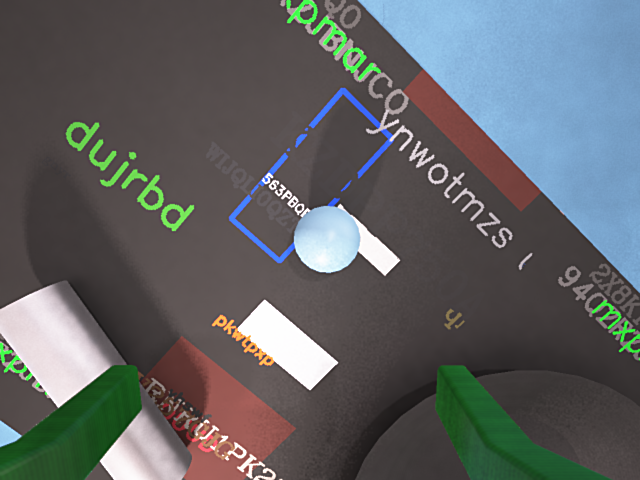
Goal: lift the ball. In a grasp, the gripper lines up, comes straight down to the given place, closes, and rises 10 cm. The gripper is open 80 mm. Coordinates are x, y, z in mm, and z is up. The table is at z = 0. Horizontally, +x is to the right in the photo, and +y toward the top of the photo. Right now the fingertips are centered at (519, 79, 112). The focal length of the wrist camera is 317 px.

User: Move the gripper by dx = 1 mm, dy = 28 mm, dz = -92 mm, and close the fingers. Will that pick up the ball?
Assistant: Yes.
